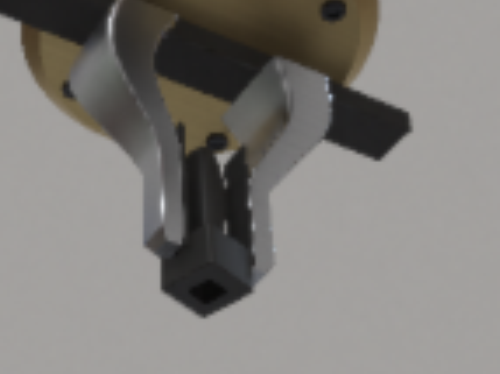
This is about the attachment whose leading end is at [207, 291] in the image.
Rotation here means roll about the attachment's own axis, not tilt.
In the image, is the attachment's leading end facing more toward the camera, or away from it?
toward
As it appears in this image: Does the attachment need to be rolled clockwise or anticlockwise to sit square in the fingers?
anticlockwise
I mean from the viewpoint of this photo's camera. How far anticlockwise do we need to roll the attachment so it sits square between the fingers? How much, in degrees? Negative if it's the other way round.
19
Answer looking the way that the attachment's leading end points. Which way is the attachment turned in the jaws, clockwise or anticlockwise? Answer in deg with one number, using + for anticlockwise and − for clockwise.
19
